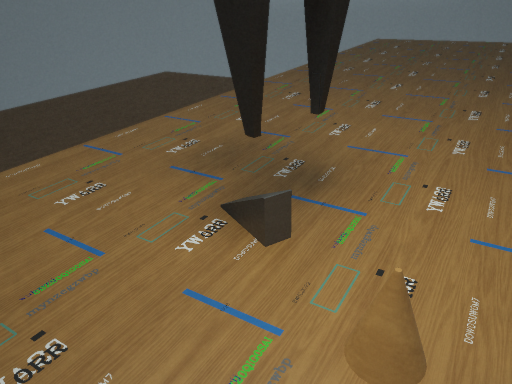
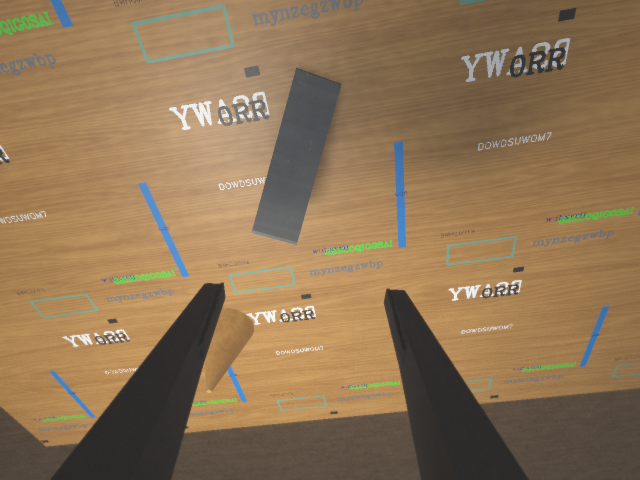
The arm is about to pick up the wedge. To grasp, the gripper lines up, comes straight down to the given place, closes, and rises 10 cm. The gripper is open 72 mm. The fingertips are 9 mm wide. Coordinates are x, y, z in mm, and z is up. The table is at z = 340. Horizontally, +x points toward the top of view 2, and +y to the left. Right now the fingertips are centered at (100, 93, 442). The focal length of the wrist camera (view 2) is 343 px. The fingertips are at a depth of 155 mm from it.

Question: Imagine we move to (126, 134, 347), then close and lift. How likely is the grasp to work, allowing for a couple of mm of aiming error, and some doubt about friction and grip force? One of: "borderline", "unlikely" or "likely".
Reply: unlikely

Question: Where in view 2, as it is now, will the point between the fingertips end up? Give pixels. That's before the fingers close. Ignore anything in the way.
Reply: (243, 164)
